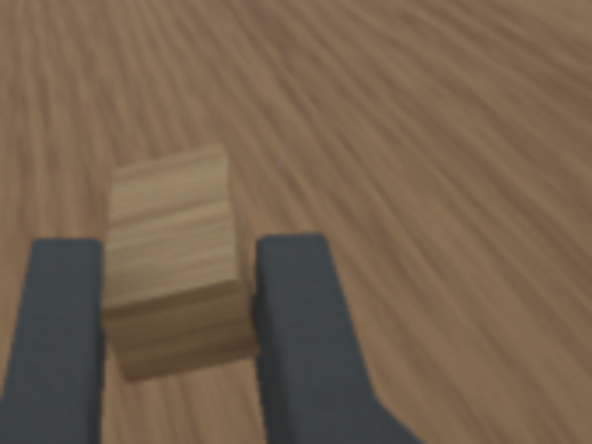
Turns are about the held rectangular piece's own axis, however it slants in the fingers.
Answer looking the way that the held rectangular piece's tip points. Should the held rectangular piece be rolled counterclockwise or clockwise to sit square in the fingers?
clockwise
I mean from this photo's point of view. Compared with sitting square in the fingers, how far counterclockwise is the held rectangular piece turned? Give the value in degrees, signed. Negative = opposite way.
15.4
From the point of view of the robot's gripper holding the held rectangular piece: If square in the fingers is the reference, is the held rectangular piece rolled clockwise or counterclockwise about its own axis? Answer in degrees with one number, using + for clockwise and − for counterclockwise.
-15.4
